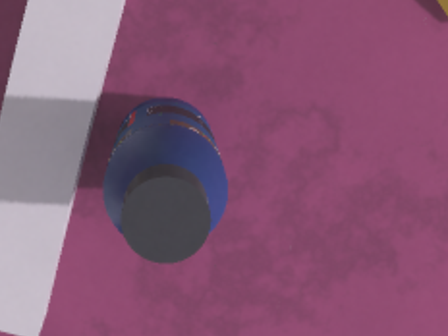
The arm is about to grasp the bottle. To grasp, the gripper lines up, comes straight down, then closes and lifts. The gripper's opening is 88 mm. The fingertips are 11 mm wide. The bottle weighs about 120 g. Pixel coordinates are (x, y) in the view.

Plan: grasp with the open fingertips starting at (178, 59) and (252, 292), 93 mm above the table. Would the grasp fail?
Yes
